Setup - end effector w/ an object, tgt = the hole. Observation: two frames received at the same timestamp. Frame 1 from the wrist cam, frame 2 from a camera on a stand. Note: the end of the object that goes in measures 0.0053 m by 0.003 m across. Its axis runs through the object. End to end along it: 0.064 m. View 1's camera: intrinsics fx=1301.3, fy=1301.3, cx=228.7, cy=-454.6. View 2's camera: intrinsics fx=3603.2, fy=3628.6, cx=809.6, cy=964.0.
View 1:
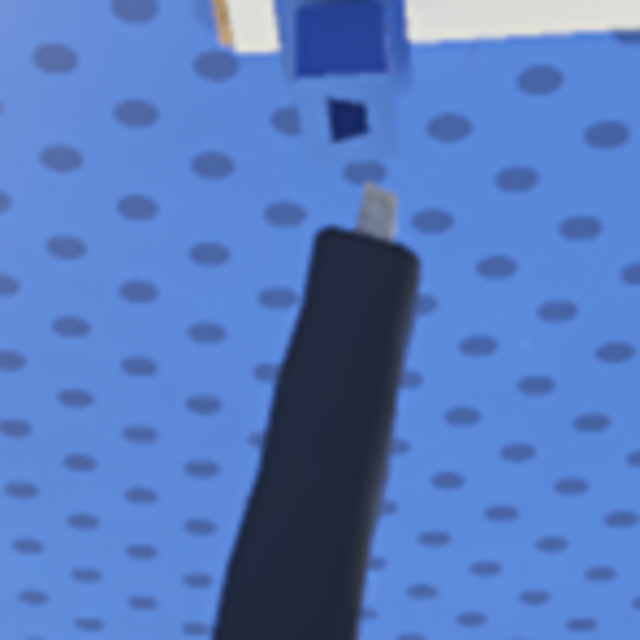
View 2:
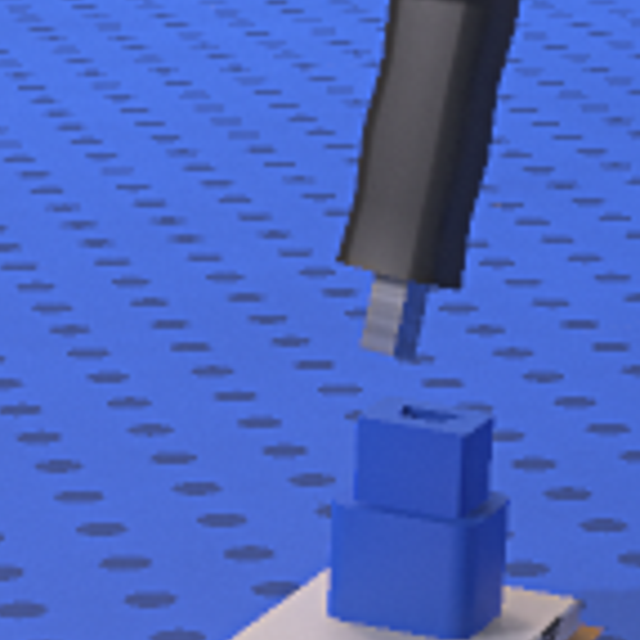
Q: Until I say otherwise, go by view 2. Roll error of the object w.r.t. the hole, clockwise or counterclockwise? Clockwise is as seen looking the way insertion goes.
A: Clockwise
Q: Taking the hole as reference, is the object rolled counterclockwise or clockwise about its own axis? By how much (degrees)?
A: 8° clockwise
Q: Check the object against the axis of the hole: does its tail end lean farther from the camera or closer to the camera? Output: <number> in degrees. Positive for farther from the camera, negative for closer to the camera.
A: 12
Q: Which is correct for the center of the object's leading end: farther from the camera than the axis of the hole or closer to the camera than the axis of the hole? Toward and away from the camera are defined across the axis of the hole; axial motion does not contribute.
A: Closer
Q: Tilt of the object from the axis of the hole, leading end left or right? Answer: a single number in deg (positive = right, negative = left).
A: -9
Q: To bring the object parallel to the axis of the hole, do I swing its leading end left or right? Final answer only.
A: Right
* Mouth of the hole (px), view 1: (347, 119)
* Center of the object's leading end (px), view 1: (380, 205)
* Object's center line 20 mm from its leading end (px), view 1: (332, 429)
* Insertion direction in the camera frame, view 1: [0.04, -0.44, 0.90]
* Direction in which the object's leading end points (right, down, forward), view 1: [0.28, -0.39, 0.88]
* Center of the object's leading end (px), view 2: (383, 353)
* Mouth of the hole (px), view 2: (426, 414)
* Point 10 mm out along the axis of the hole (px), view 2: (432, 312)
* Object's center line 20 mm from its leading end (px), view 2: (426, 142)
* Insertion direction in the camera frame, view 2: [-0.10, 0.91, 0.41]
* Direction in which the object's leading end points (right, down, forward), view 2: [-0.23, 0.95, 0.19]
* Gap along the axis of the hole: 6.0 mm
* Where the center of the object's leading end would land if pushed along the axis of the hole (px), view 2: (380, 414)
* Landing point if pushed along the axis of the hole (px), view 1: (376, 147)
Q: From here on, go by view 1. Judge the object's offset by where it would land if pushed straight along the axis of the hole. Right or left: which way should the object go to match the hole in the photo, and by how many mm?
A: Left, 2.5 mm
